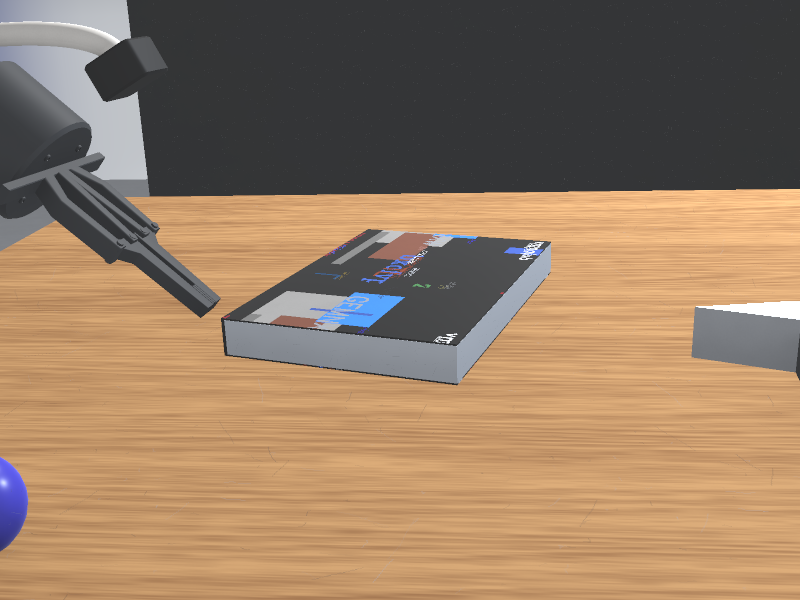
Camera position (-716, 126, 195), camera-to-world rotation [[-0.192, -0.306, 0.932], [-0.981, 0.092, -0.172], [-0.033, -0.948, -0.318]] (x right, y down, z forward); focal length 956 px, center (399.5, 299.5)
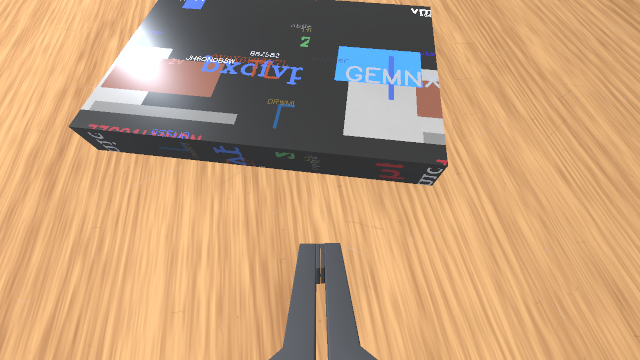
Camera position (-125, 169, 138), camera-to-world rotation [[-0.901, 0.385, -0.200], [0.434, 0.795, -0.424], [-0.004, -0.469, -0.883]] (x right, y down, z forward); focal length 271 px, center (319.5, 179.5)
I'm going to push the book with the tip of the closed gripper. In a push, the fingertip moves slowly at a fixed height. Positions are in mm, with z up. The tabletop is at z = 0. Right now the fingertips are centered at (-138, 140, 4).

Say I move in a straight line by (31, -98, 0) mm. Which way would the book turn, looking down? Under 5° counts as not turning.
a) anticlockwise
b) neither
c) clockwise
c
